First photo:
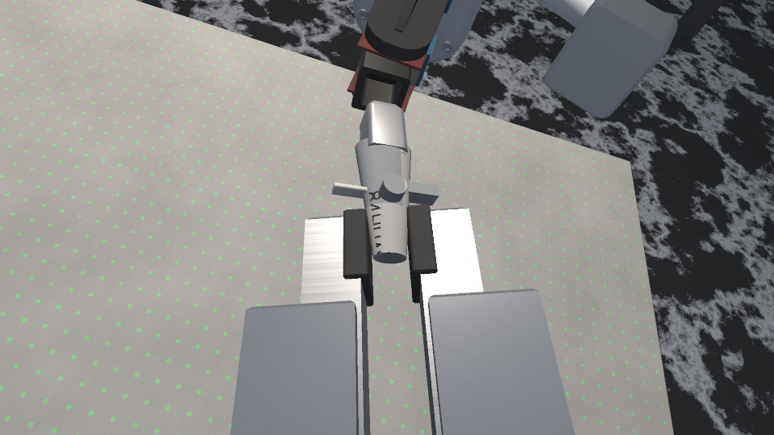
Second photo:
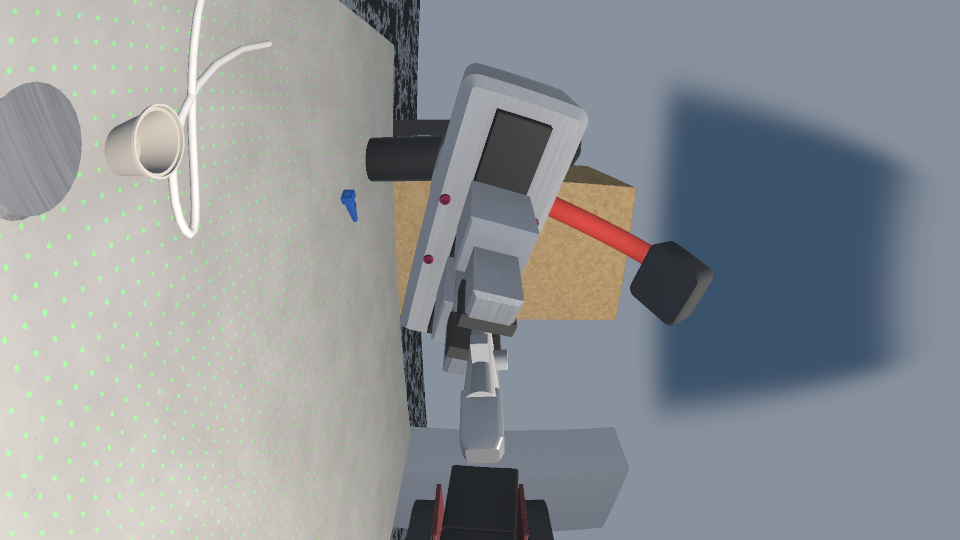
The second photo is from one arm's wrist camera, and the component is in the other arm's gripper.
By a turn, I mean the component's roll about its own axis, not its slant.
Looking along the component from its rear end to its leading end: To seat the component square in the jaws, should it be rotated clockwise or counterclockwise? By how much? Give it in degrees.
Counterclockwise, 20°
